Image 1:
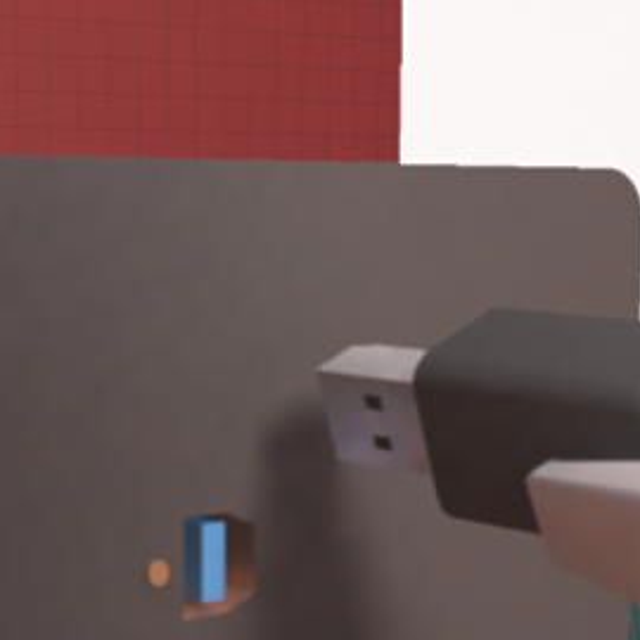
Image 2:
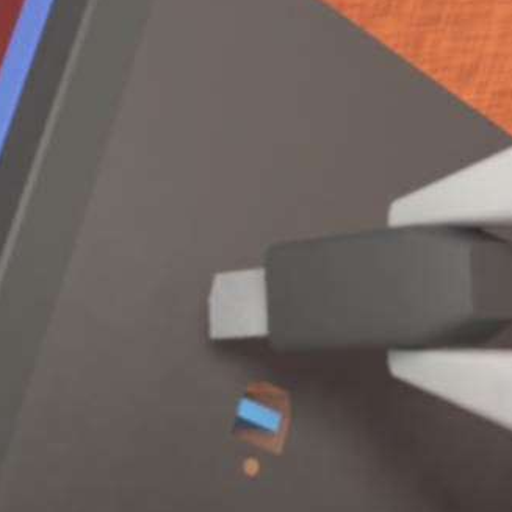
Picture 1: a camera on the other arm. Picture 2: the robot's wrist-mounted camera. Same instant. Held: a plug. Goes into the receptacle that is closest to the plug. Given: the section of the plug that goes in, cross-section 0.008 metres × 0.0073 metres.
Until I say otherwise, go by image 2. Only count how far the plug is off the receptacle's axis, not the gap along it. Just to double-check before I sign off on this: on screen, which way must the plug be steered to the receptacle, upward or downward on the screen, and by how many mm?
Downward, 13.0 mm
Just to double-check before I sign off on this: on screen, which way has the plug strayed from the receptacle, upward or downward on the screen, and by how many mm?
Upward, 13.0 mm
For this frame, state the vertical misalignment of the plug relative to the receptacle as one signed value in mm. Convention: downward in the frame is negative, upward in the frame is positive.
+13.0 mm
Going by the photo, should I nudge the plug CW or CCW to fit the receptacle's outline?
Nudge it 22° CW.
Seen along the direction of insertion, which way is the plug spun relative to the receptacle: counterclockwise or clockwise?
It's spun counterclockwise.
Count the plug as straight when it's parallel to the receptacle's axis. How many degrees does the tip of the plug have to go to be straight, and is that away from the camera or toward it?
3°, away from the camera
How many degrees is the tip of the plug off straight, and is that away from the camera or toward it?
3°, toward the camera
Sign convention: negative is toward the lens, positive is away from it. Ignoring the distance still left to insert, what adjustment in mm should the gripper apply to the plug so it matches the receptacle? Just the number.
10.0
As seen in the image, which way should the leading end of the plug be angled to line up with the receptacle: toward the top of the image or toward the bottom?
top
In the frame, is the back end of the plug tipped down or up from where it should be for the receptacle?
up
